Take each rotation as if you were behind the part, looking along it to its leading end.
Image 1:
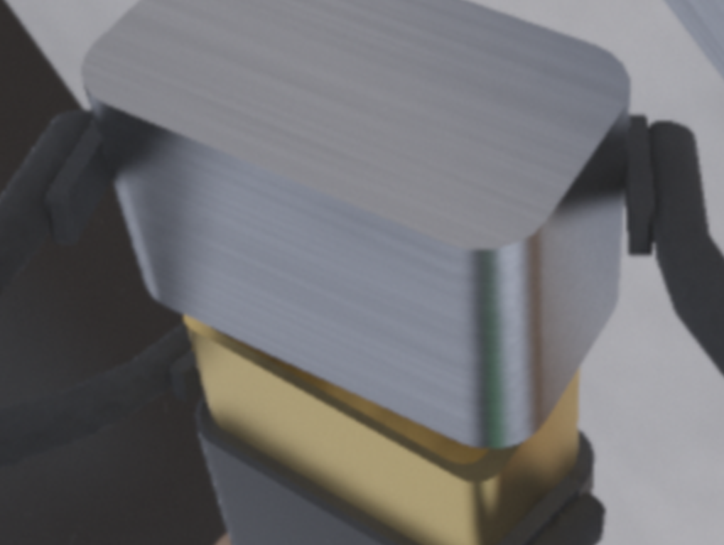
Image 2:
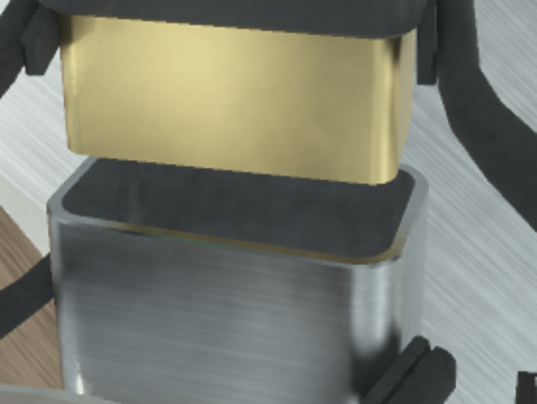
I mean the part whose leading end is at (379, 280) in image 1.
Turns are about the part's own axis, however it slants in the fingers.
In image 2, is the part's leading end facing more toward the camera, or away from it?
toward

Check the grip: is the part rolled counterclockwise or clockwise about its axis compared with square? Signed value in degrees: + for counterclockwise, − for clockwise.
-26

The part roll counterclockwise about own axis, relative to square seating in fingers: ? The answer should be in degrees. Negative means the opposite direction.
-26

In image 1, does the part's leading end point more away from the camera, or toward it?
away
